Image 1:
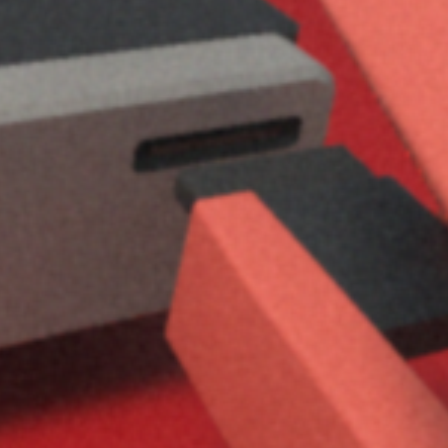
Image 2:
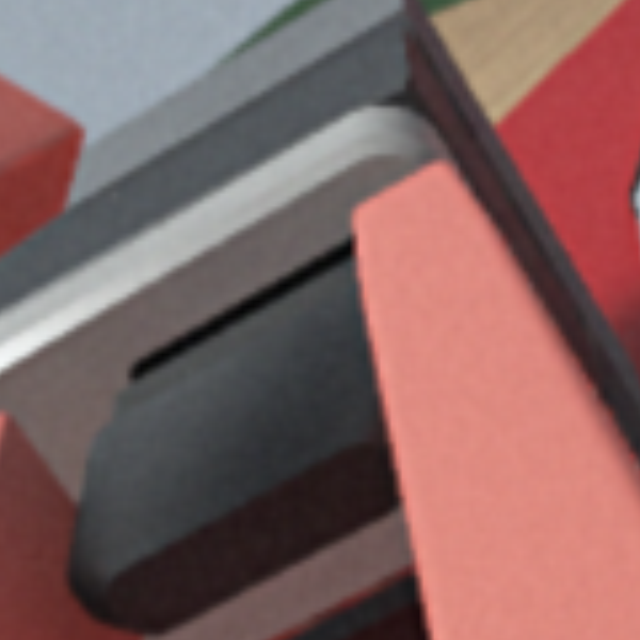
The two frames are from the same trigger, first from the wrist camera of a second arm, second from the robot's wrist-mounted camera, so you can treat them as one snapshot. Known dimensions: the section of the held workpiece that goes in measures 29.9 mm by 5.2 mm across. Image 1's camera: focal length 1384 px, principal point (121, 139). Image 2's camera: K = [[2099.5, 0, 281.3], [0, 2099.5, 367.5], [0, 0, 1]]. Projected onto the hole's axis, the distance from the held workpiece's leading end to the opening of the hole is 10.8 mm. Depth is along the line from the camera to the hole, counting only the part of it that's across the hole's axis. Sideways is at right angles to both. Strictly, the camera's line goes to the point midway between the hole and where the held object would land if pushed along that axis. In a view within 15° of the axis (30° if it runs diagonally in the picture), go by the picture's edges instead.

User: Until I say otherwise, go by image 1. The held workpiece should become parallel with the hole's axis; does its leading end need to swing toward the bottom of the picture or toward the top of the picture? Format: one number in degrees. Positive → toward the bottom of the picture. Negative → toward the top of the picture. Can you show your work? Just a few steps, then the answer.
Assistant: Leading end at (260, 169)
30 mm back along its center line: (380, 294)
If it were straight, that would be at (386, 280)
The difference has a component of 14.3 px toward the bottom of the picture
At about 7.6 px/mm, that's 14.3 / 7.6 = 1.9 mm
Its back end leans asin(1.9 / 30) = 4° that way, so its leading end points toward the top of the picture
Answer: 4

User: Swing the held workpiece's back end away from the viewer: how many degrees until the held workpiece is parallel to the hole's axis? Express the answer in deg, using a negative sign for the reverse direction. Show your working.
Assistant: If it were straight, the held workpiece would be seen about 47° from end-on
It's seen about 49° from end-on
Its back end leans 49 - 47 = 2° away from the viewer, so its leading end points toward the viewer
Answer: -2

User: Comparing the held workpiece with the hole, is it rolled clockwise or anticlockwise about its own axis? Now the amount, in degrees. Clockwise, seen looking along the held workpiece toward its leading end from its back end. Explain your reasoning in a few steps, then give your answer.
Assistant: Across its leading end, its midline runs from (257, 184) to (264, 154)
Matched to the hole, that would run from (257, 184) to (264, 154)
So it's rolled about 0°
Answer: 0°

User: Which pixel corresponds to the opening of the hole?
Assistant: (219, 143)

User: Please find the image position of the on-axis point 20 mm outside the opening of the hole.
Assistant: (293, 209)

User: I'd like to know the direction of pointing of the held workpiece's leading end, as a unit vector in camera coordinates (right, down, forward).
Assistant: [-0.45, -0.53, 0.71]

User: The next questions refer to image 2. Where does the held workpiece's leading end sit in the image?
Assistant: (259, 341)

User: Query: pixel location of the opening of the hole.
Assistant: (269, 318)

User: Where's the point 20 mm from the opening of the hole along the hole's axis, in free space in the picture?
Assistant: (262, 388)

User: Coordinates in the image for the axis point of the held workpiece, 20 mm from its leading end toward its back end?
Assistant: (257, 433)

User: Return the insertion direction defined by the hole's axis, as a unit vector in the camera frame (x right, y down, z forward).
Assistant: [0.03, -0.34, 0.94]

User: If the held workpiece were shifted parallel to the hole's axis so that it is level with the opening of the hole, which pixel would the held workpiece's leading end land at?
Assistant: (263, 305)

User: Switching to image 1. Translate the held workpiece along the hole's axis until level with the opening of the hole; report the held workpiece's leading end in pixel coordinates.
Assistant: (222, 135)

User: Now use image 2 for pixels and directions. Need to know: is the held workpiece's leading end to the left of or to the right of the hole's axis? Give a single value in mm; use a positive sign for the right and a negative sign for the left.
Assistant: -0.7

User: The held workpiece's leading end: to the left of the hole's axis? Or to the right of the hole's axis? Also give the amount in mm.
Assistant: 0.7 mm left

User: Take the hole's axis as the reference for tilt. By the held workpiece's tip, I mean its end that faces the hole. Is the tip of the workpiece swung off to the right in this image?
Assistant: No.

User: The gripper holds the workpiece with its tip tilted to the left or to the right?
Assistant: The tip is tilted to the left.
